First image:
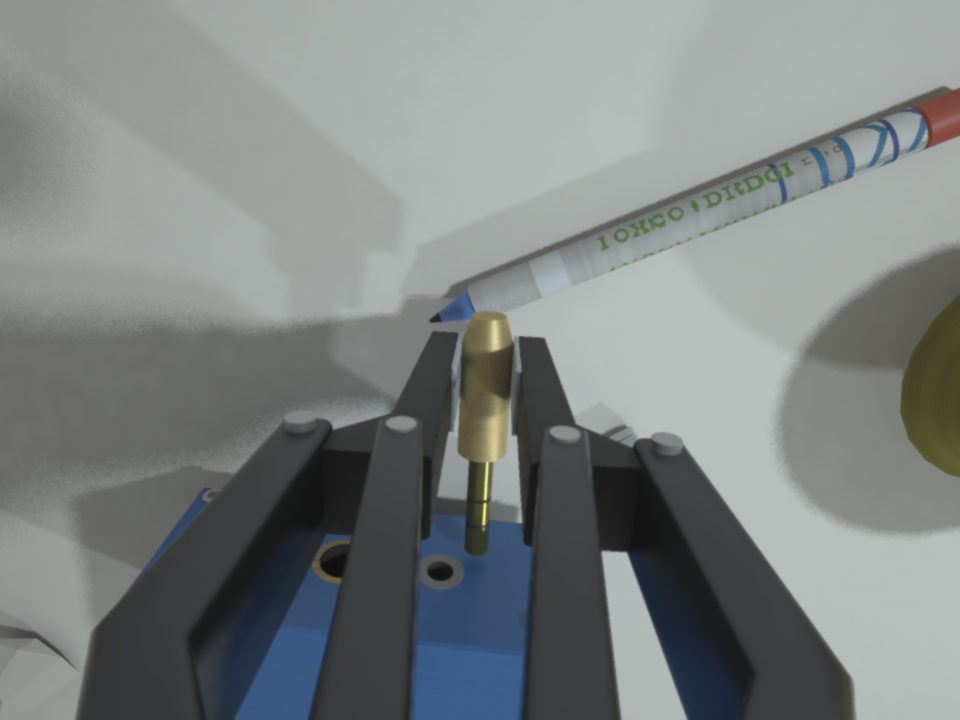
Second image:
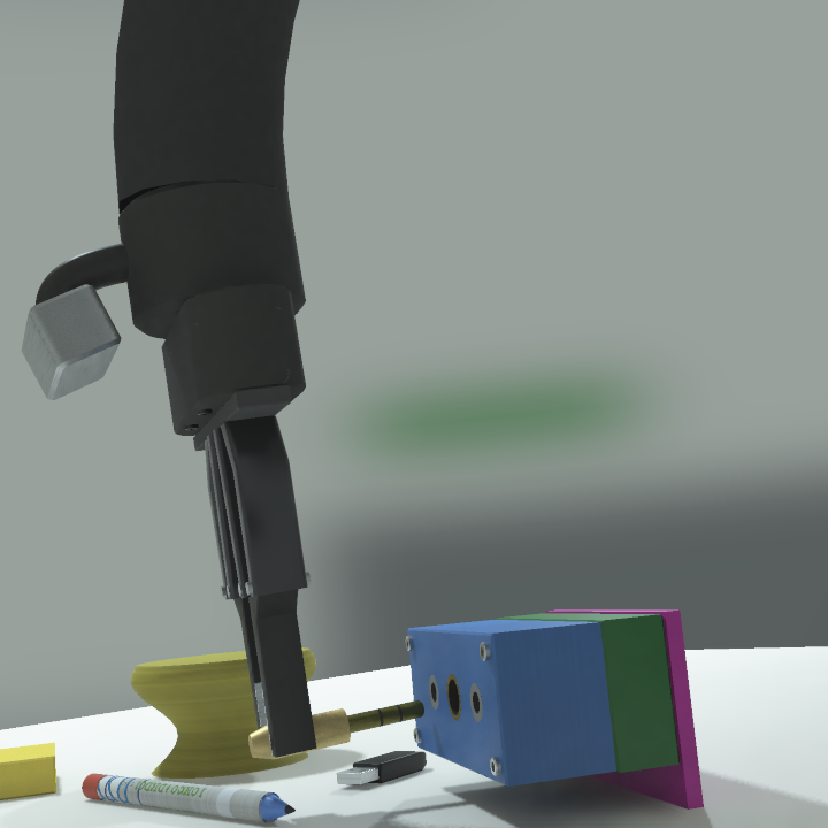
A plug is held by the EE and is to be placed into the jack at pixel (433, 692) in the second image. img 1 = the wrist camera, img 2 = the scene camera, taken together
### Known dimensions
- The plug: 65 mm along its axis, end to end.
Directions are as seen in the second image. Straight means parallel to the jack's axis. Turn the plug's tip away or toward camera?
toward
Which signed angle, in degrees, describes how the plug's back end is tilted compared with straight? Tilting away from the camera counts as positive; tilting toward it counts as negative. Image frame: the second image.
-3°
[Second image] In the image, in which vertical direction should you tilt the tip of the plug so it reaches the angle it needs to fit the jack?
Down
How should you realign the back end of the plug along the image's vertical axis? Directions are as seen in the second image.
Tilt it up
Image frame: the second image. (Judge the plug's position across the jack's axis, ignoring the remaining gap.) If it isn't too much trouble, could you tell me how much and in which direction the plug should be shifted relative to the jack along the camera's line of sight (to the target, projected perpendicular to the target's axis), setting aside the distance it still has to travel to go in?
9.3 mm toward the camera
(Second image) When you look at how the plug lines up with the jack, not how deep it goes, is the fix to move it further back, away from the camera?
No
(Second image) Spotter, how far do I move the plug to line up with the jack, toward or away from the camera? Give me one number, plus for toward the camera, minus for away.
+9.3 mm
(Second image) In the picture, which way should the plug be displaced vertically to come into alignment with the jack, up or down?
Up
